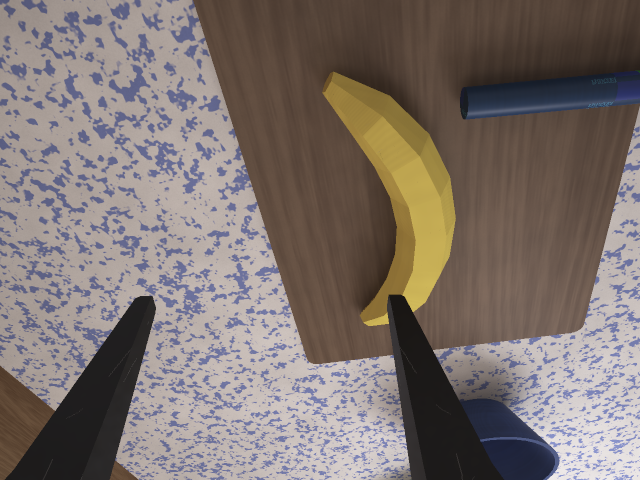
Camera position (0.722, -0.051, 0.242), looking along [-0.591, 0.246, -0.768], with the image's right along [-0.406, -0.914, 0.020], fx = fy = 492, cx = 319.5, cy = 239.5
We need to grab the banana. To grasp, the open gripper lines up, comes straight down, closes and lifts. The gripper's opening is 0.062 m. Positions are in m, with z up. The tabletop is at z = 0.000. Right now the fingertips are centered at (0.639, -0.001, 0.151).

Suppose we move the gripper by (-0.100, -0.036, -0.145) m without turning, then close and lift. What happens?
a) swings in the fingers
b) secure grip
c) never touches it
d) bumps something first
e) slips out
b

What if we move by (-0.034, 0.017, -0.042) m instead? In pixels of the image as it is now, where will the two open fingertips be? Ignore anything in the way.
(196, 288) and (359, 287)

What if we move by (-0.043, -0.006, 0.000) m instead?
(253, 382) and (449, 380)

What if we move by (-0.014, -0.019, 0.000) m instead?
(243, 313) and (469, 312)
